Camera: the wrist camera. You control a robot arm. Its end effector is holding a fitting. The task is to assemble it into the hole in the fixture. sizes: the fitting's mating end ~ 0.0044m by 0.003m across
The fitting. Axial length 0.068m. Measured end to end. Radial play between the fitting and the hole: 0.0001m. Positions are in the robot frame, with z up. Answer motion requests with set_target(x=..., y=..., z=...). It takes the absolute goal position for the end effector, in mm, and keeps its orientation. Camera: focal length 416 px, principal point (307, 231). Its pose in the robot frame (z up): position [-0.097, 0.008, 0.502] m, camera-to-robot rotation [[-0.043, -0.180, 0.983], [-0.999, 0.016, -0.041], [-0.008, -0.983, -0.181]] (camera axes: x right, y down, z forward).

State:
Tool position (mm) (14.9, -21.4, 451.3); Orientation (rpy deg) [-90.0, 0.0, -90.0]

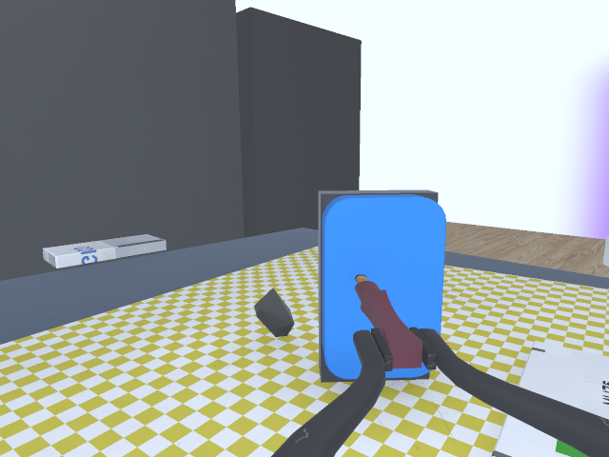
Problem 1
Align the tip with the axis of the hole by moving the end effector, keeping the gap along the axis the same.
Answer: set_target(x=14.9, y=-21.4, z=451.3)
